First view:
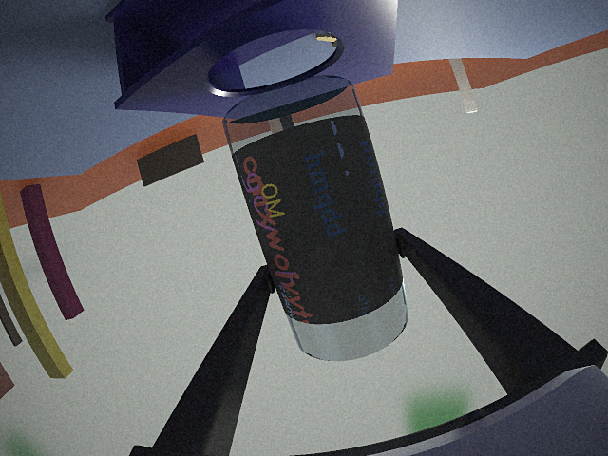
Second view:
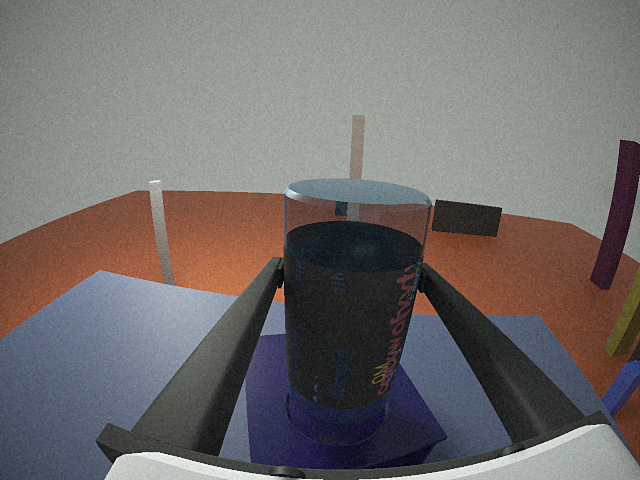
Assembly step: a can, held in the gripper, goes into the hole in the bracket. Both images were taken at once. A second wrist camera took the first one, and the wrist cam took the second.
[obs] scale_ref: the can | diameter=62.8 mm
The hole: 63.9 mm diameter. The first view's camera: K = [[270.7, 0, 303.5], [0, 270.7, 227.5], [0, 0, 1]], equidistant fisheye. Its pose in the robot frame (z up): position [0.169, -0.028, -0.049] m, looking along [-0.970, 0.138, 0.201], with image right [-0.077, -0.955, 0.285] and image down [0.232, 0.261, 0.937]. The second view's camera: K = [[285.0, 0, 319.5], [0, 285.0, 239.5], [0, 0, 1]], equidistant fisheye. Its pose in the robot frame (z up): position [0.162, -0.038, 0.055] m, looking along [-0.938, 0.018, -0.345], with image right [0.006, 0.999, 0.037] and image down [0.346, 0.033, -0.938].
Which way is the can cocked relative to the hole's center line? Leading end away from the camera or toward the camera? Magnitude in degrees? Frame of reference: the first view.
0°
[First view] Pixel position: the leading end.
(287, 101)
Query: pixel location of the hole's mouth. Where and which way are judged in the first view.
(275, 68)
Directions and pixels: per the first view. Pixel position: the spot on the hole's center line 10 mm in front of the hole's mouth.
(281, 86)
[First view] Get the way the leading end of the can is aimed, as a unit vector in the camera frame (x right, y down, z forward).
[-0.29, -0.94, -0.20]
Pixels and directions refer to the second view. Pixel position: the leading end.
(339, 385)
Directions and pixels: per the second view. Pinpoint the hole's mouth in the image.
(337, 403)
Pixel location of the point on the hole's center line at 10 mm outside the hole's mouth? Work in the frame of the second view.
(338, 394)
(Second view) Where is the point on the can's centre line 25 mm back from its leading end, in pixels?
(342, 357)
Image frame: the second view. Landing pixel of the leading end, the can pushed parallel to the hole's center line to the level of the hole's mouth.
(336, 403)
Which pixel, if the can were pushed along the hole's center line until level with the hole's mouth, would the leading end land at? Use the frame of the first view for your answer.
(276, 67)
